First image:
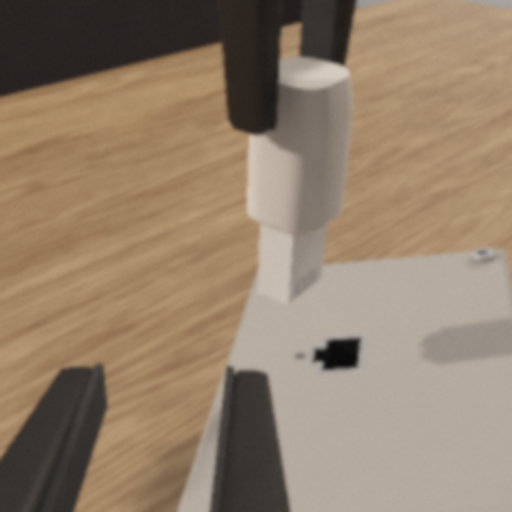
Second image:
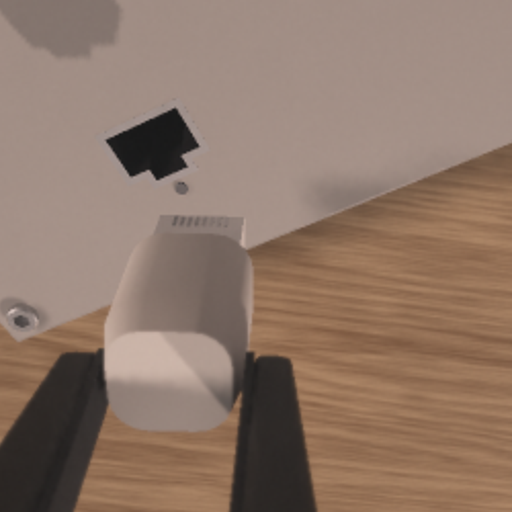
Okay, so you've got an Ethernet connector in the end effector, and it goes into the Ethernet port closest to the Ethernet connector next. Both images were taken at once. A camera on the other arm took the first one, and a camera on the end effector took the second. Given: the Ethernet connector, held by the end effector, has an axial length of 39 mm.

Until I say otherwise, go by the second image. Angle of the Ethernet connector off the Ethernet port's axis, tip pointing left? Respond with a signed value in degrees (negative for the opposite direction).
-4
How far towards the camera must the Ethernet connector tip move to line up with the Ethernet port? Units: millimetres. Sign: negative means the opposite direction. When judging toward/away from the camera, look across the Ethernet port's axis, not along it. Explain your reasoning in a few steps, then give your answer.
The second image: tip at (203, 237), Ethernet port at (152, 143)
The first image: tip at (290, 286), Ethernet port at (341, 353)
Let g be the gap along the axis, d the offset away from the second image's camera, and s the offset to the right in the second image
s ≈ 8.6 mm
In the second image it looks 11.3 mm out along the axis: 0.51 g + 0.86 d - 0.05 s = 11.3
In the first image it looks 13.7 mm out along the axis: 0.86 g + 0.35 d - 0.37 s = 13.7
Solving: g = 18.6 mm, d = 2.6 mm
Answer: 2.6
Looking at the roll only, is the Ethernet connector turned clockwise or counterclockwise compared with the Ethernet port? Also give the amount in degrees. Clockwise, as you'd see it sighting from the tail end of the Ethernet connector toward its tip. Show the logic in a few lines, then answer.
Across its tip, its midline runs from (161, 236) to (244, 238)
Matched to the Ethernet port, that would run from (167, 253) to (240, 221)
So it's rolled about 26° clockwise
Answer: Clockwise, 26 degrees
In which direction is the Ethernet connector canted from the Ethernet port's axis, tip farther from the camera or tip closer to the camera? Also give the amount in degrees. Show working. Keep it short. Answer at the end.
If it were straight, the Ethernet connector would be seen about 36° from end-on
It's seen about 23° from end-on
Its tail end leans 36 - 23 = 13° closer to the camera, so its tip points farther from the camera
Answer: Farther, 13 degrees
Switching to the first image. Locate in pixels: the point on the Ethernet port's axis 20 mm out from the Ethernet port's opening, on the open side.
(329, 263)
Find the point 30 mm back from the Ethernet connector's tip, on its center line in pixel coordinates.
(300, 128)
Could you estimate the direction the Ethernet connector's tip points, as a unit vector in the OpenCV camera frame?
[-0.05, 0.77, 0.64]
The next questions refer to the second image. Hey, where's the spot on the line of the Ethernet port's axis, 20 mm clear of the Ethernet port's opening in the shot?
(141, 220)
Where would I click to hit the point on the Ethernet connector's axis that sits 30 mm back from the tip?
(179, 341)
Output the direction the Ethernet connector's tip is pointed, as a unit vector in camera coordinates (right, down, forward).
[0.00, -0.55, 0.84]
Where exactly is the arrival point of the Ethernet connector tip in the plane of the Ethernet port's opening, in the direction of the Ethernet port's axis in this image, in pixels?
(208, 166)
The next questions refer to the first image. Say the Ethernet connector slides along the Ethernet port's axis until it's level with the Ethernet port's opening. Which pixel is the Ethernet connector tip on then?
(304, 370)
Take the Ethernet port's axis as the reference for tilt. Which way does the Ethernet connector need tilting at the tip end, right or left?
Right
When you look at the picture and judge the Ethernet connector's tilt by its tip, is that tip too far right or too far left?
The tip is too far left.
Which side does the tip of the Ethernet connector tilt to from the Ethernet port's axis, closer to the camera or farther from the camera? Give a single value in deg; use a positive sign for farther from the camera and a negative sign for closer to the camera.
6
